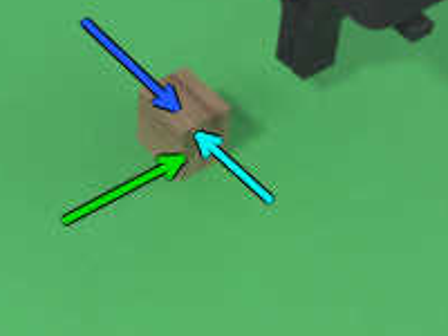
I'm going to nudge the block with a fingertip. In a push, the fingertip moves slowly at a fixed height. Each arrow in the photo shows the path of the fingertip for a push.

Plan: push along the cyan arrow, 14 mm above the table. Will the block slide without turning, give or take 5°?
Yes
